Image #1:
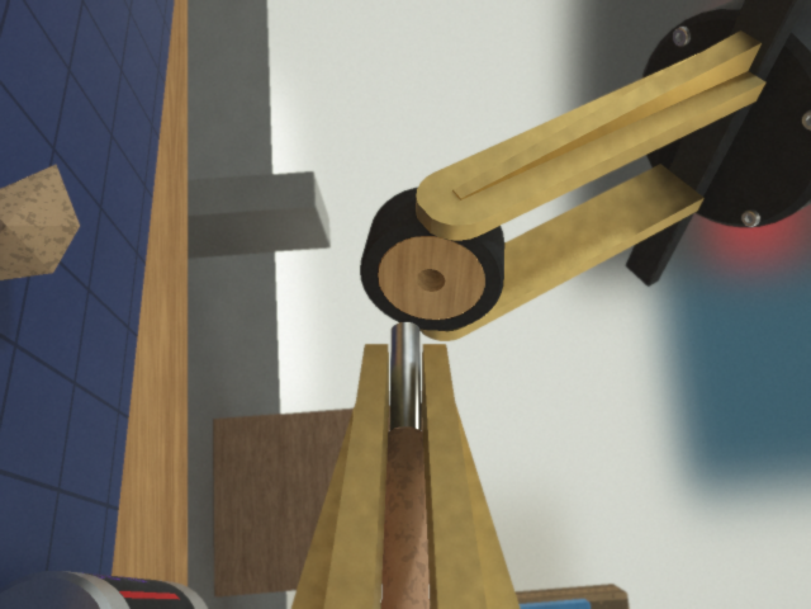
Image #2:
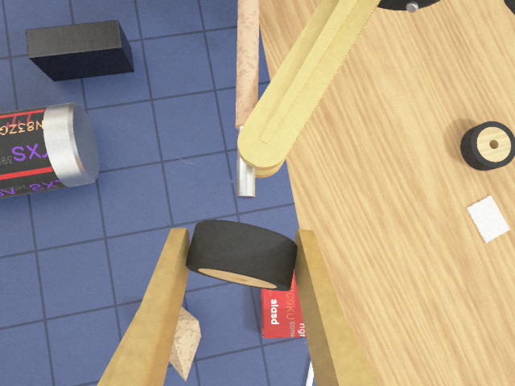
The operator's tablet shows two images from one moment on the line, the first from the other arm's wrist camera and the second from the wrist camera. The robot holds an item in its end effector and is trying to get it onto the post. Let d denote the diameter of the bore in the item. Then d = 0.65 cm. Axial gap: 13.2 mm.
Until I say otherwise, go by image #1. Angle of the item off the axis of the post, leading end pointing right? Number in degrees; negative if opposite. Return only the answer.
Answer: -7
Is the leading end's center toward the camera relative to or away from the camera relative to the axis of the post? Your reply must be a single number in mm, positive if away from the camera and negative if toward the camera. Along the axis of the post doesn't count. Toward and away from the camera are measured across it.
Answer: -0.3
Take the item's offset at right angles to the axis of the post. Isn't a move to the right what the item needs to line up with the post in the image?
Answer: No
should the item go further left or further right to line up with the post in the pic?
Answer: further left
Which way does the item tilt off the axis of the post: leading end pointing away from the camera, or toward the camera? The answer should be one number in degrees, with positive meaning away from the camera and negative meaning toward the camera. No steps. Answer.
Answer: -12
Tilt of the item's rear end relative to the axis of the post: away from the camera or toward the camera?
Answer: away
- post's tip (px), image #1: (405,330)
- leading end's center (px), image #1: (430,280)
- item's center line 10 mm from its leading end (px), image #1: (434,253)
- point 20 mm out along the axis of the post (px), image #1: (405,258)
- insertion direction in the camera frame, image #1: [0.00, 0.80, -0.59]
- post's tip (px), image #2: (245,197)
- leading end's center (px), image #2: (247,235)
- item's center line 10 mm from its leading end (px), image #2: (240,267)
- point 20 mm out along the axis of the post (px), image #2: (244,258)
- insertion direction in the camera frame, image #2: [0.01, -0.98, 0.19]
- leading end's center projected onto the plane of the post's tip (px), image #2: (247,194)
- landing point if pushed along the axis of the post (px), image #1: (432,329)
